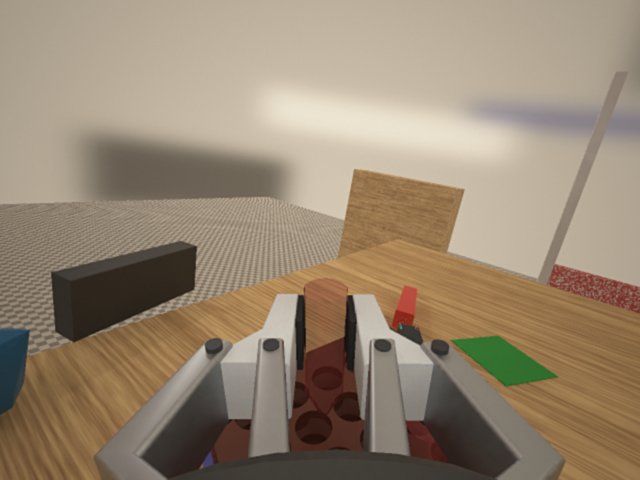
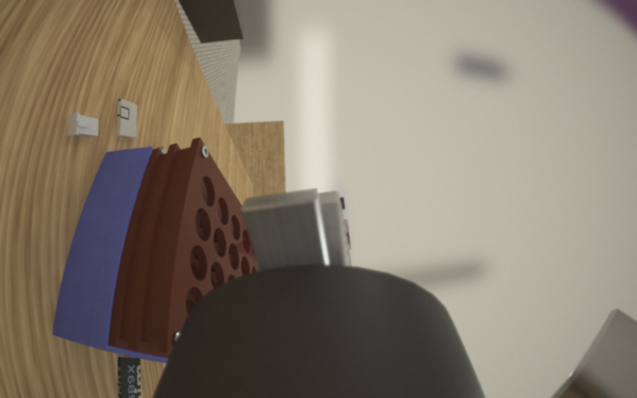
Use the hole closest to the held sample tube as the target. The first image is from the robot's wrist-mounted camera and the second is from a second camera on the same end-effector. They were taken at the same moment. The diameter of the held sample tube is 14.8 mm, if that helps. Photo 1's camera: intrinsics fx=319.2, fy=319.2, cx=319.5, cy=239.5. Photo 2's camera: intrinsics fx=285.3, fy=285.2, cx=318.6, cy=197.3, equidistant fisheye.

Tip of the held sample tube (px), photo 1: (324, 412)
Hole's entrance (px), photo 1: (313, 426)
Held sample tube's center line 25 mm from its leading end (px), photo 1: (324, 363)
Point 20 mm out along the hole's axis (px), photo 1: (313, 390)
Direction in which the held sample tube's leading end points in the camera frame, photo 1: [0.00, 0.93, 0.38]
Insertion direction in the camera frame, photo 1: [0.00, 0.93, 0.37]
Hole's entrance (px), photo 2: (220, 242)
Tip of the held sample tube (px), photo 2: (237, 247)
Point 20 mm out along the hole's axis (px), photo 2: (256, 238)
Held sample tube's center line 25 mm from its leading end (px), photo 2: (284, 242)
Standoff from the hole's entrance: 0.0083 m
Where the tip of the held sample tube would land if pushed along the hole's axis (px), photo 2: (222, 249)
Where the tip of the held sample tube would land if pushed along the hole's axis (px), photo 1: (324, 426)
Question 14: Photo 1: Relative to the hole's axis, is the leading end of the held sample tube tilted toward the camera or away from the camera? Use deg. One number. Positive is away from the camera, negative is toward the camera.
1
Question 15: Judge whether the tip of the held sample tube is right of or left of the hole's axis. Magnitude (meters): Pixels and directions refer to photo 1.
0.0044 m right
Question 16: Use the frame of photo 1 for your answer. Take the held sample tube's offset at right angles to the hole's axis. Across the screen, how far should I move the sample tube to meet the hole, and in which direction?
4.4 mm to the left
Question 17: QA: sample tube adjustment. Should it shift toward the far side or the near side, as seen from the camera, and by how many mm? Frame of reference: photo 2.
Near side, 2.2 mm
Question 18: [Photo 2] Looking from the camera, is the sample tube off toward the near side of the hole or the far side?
Far side
